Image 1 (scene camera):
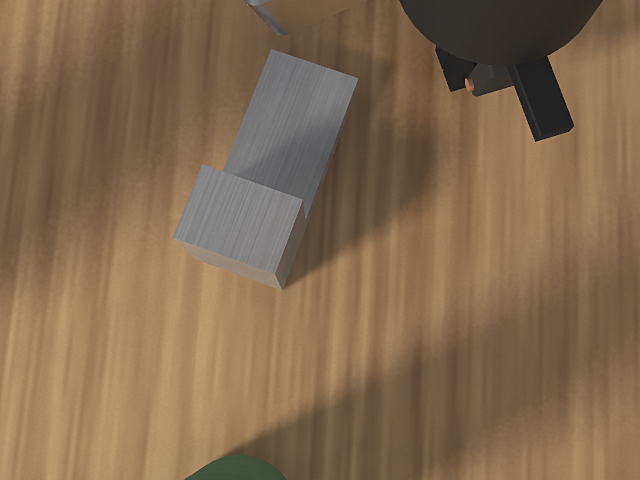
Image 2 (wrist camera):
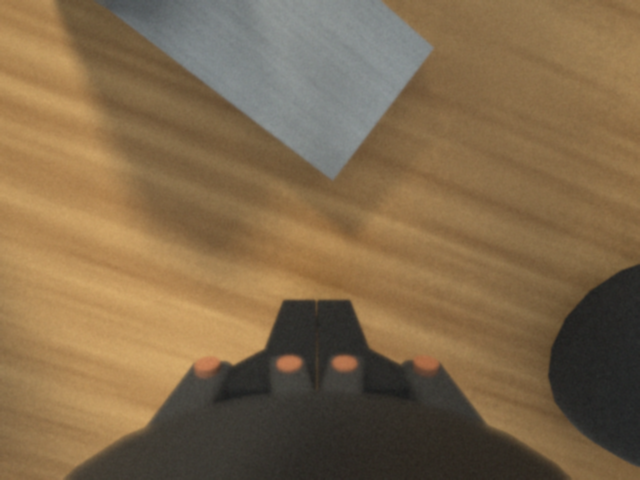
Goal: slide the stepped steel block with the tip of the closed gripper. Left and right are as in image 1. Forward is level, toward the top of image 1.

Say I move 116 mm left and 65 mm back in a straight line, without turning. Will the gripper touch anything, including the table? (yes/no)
yes
